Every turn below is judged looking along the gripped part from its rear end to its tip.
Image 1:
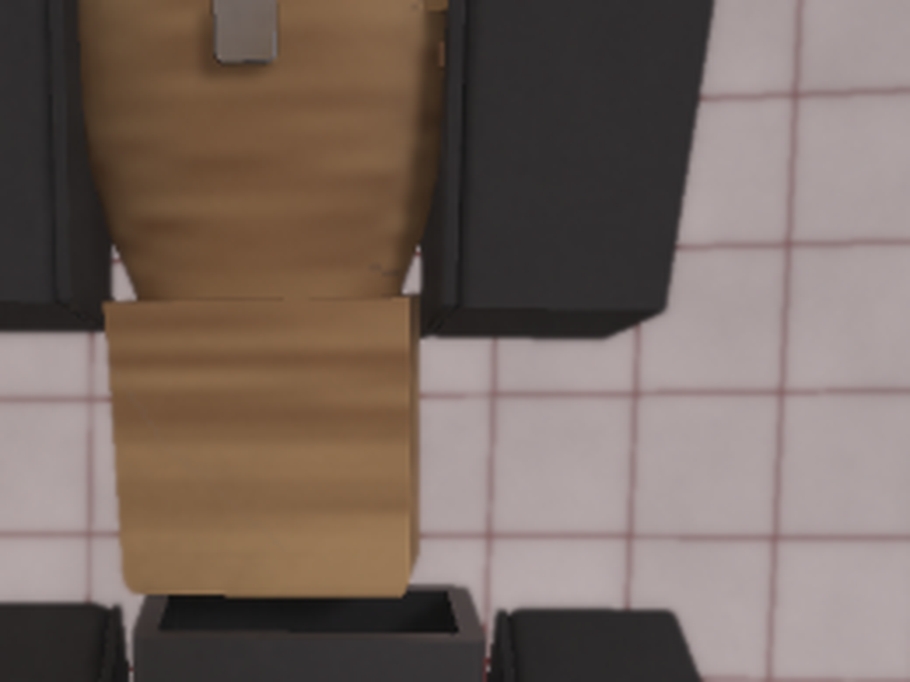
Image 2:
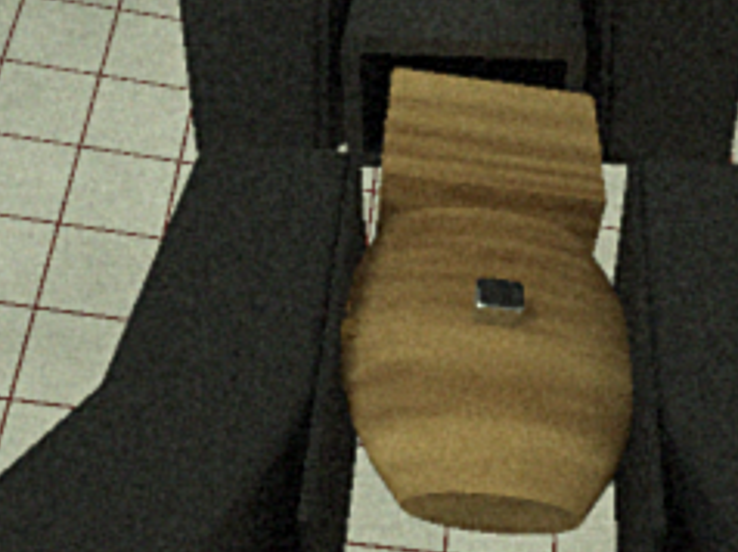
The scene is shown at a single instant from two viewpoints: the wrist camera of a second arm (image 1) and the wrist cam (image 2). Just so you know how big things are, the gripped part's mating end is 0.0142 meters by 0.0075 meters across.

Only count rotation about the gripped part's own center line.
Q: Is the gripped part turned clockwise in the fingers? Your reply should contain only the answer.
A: yes

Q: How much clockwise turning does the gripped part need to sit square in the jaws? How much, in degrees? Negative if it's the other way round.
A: -8
